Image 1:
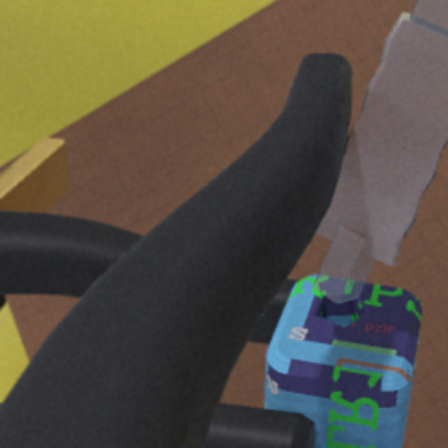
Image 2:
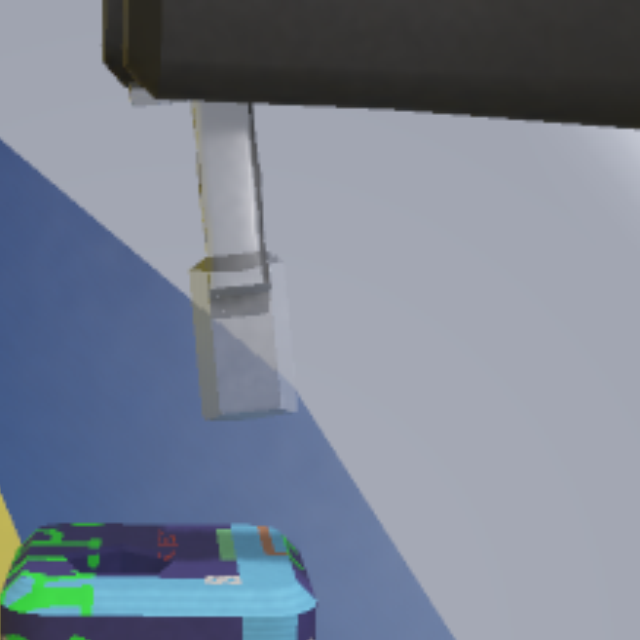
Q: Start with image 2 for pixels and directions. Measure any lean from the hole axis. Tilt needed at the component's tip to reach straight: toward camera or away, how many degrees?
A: Away, 15.2°
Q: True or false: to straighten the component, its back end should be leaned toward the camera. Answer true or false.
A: true
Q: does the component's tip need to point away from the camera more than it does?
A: yes
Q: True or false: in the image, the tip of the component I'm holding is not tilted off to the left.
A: True
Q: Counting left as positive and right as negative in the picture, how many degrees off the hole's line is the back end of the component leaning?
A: 6.4°
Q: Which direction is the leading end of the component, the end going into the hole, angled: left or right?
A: right
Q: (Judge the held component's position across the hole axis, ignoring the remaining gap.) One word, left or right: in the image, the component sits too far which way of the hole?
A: right
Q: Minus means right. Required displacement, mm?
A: 10.0 mm
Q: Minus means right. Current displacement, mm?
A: -10.0 mm
